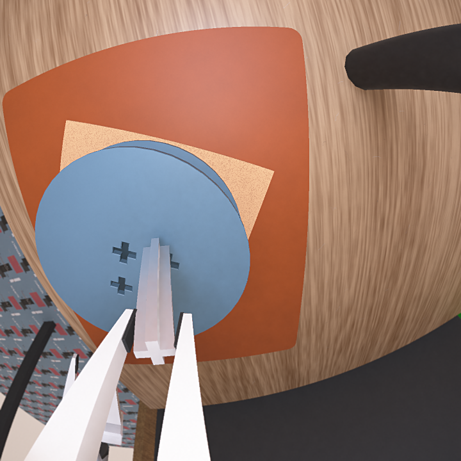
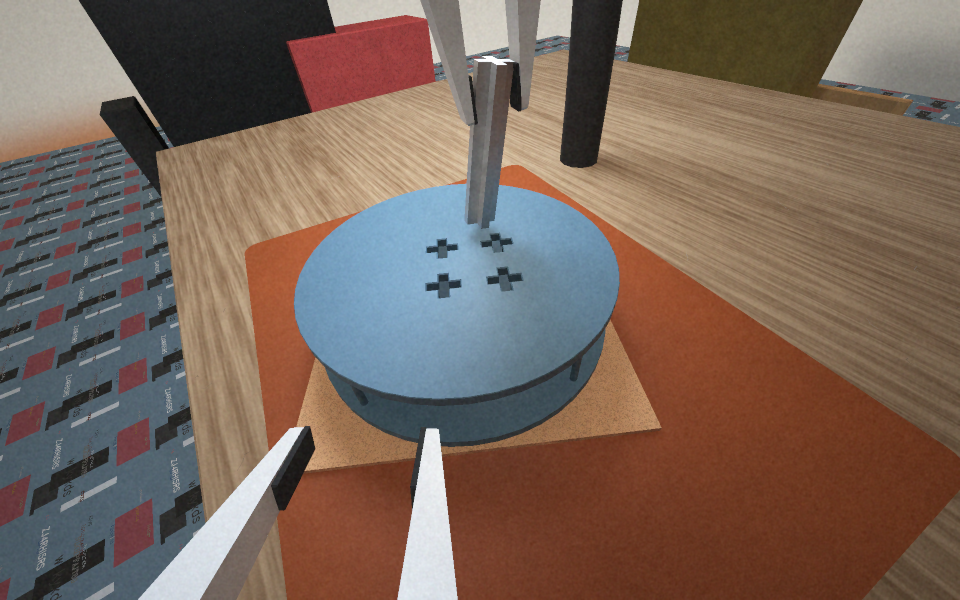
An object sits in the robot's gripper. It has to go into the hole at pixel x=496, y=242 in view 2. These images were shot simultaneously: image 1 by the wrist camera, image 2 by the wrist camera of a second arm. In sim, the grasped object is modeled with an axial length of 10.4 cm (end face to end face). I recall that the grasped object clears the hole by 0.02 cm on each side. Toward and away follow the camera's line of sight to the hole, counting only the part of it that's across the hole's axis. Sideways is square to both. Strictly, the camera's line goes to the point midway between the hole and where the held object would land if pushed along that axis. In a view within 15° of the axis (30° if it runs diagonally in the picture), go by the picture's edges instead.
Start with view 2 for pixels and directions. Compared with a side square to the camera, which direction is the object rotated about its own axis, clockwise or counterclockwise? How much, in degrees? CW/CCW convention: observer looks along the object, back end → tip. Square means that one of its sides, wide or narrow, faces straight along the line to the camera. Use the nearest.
25° counterclockwise
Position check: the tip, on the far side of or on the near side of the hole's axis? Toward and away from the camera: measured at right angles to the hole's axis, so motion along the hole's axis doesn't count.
far side
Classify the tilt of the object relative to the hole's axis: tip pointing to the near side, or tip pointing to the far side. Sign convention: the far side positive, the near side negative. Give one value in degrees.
-1
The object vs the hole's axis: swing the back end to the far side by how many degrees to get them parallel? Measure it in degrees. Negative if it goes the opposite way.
-1
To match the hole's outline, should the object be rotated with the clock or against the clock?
with
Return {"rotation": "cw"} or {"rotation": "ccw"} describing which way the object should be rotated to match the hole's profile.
{"rotation": "cw"}
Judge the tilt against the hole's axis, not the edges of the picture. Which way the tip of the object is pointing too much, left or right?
It points too much to the left.
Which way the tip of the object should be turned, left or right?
It should be turned to the right.
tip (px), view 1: [156, 249]
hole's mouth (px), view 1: [166, 263]
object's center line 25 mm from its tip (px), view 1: [155, 266]
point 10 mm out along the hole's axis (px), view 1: [165, 270]
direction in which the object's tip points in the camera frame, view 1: [-0.23, -0.46, 0.86]
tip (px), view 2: [479, 220]
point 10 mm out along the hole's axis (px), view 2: [496, 231]
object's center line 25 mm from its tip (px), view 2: [482, 190]
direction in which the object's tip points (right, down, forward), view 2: [-0.08, 0.72, 0.69]
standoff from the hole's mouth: 0.88 cm
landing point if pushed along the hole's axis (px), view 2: [480, 230]
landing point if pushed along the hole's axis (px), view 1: [158, 244]
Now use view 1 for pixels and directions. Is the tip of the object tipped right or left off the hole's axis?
left
